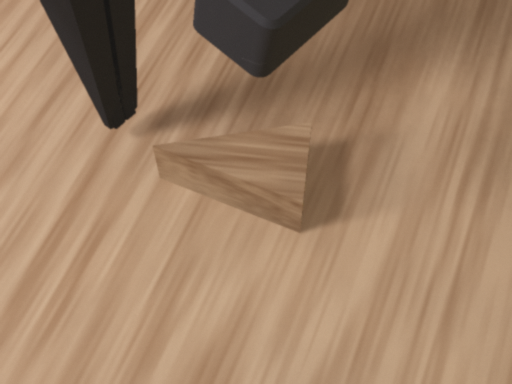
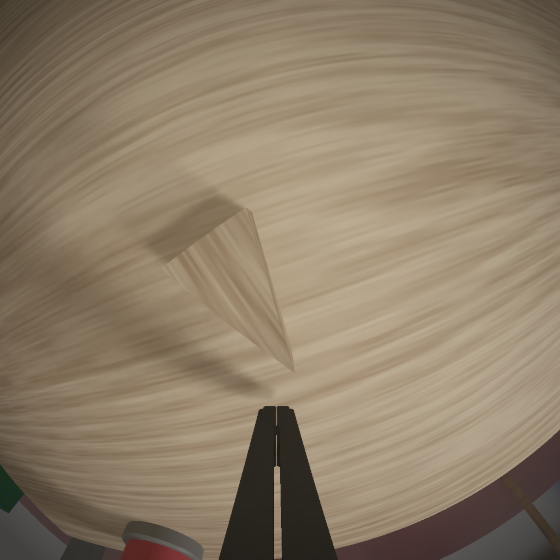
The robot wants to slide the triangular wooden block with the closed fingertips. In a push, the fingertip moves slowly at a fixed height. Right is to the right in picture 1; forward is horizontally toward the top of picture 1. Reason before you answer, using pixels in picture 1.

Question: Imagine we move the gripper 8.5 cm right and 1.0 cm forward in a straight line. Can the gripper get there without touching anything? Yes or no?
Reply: Path of the gripper's tip: (121, 117) to (301, 100)
Height above the table: 1.2 cm to 1.2 cm
Nothing is in the way.
Answer: Yes
